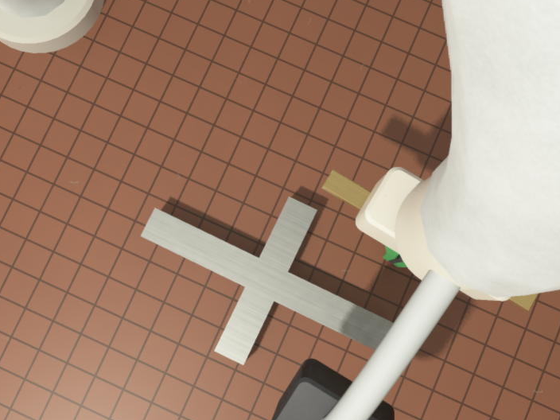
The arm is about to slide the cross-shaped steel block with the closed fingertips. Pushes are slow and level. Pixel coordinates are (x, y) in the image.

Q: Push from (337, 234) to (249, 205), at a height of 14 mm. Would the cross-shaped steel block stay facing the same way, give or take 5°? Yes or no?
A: No
